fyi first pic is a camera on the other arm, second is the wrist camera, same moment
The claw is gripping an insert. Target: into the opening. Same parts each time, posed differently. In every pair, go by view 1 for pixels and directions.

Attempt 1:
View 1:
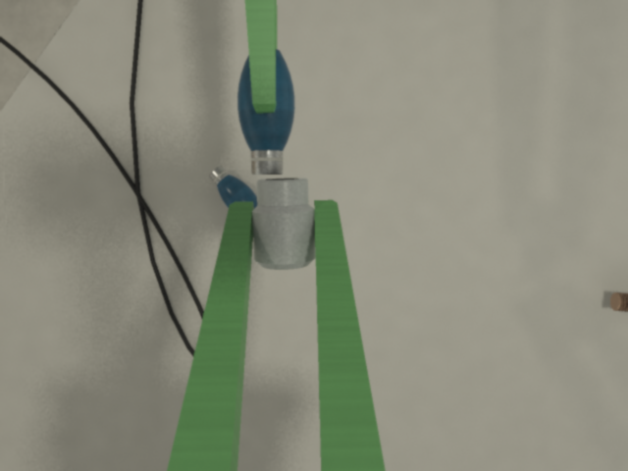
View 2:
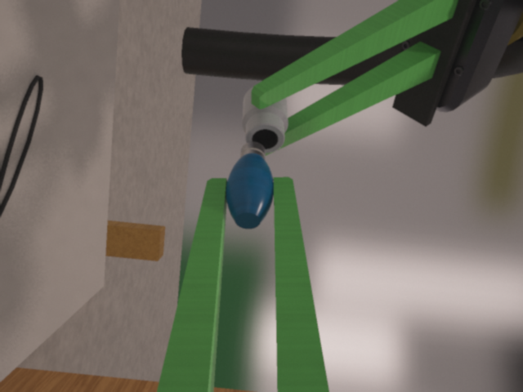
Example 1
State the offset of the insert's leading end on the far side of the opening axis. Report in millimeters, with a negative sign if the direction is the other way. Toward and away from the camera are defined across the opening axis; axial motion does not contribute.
+5

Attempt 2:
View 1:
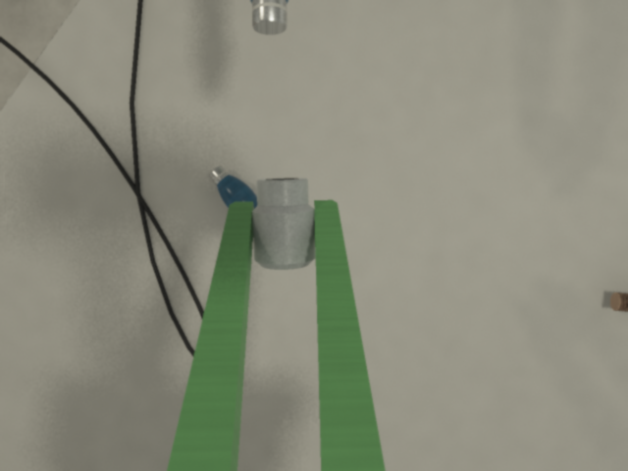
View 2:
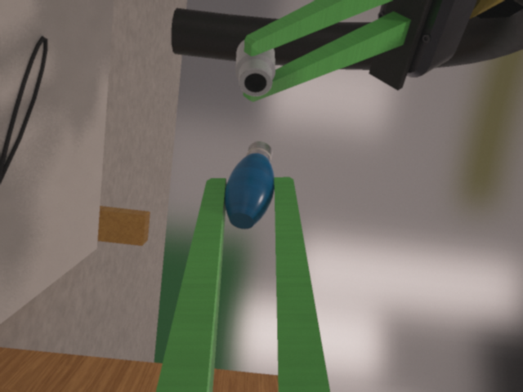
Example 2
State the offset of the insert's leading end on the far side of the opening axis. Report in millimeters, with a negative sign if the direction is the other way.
-2
